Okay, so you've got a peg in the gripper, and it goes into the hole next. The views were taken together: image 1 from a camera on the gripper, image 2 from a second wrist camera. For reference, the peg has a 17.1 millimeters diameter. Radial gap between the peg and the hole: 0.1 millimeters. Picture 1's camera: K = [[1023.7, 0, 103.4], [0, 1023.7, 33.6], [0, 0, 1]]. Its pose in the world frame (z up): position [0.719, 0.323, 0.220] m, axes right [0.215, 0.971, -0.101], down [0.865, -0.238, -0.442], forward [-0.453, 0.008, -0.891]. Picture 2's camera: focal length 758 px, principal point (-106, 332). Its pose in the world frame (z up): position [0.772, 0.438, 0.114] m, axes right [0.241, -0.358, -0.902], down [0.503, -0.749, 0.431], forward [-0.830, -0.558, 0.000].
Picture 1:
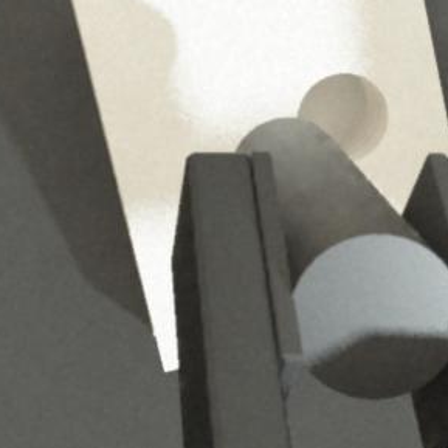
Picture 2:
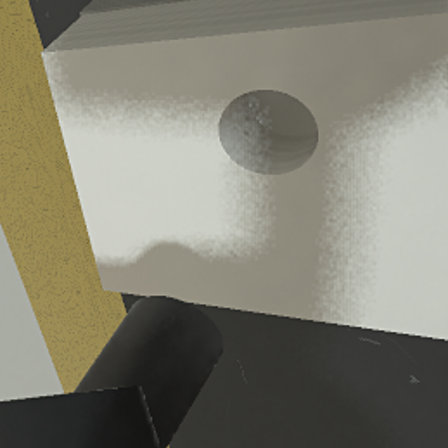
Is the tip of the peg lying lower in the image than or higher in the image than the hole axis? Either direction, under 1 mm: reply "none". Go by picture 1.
none
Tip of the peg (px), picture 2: (174, 332)
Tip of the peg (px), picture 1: (286, 172)
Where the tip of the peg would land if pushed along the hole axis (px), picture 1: (244, 121)
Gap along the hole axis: 36 mm
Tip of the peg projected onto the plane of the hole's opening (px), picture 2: (253, 215)
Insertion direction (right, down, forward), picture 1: [-0.04, -0.13, 0.99]
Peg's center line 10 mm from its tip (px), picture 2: (149, 371)
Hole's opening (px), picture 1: (342, 118)
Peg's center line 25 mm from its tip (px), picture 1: (318, 224)
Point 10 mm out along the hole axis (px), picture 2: (245, 163)
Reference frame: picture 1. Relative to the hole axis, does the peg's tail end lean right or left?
Left
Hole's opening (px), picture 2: (266, 133)
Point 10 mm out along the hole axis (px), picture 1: (358, 130)
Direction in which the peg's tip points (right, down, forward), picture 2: [0.59, -0.68, 0.43]
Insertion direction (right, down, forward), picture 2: [0.60, -0.64, 0.47]
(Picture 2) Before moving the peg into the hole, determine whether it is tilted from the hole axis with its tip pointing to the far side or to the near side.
Near side
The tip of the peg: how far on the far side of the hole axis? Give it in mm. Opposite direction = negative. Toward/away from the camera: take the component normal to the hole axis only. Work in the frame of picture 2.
+17
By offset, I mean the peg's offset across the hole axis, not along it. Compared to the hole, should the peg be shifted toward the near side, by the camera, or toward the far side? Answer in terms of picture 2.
Toward the near side, 17 mm.
